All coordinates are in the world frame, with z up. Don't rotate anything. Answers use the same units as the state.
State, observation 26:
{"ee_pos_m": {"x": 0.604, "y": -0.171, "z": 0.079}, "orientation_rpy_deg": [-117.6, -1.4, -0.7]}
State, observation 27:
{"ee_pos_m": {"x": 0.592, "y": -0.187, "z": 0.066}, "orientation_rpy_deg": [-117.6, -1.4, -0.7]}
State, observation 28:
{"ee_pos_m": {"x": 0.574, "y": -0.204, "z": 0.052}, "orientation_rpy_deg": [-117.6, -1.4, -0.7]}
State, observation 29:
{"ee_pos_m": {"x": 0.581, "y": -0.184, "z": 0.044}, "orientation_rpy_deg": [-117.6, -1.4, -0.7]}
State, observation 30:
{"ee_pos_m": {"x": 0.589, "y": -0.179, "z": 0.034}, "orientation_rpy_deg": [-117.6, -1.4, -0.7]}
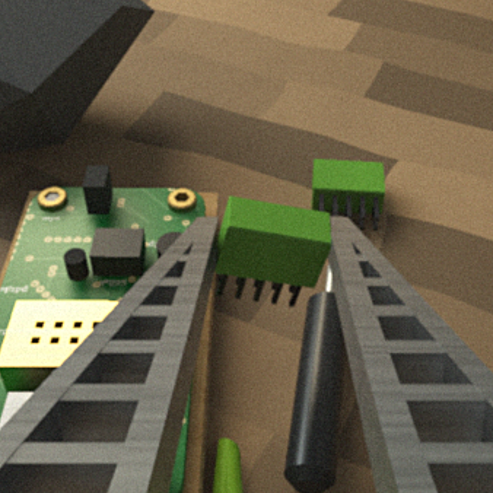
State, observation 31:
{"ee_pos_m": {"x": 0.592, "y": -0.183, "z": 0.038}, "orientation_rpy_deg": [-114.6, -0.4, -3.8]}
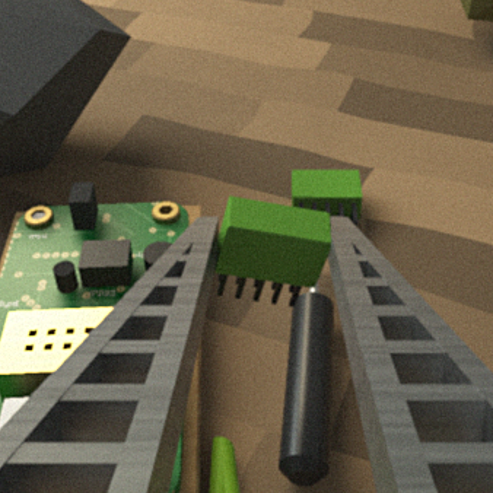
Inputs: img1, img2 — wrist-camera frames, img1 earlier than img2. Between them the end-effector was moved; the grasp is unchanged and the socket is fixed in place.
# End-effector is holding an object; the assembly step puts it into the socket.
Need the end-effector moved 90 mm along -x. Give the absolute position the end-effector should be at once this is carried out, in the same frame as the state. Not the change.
{"x": 0.502, "y": -0.183, "z": 0.038}
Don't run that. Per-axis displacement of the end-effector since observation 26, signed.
{"x": -0.012, "y": -0.012, "z": -0.041}
